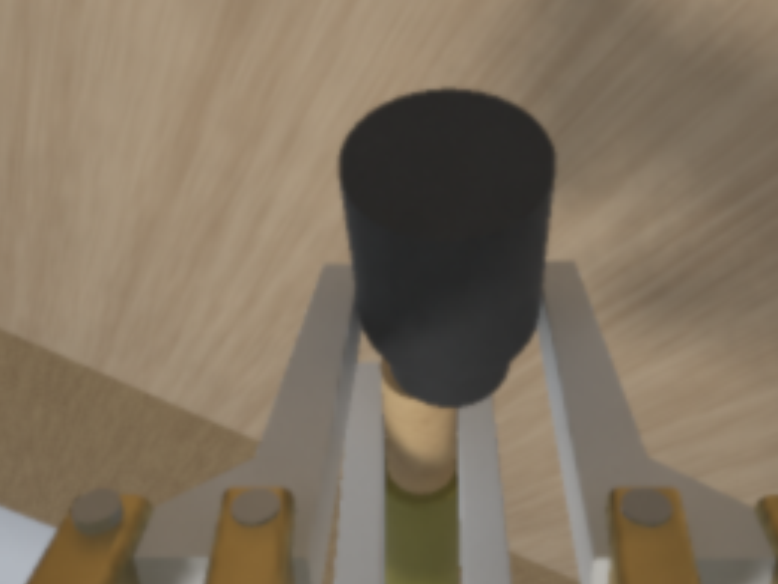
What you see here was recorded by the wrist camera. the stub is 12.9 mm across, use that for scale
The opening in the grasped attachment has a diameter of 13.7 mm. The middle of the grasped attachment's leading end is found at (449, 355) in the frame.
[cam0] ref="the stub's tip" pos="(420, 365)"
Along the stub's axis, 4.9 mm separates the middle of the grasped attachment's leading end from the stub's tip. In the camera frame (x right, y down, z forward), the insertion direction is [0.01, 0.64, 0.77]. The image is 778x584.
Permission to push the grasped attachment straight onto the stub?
No. Move the grasped attachment 4.7 mm to the left and 1.3 mm away from the viewer. Then push it straight on.
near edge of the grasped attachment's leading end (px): (449, 409)
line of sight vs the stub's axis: 33°
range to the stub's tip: 14.5 cm
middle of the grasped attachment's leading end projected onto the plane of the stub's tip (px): (449, 373)
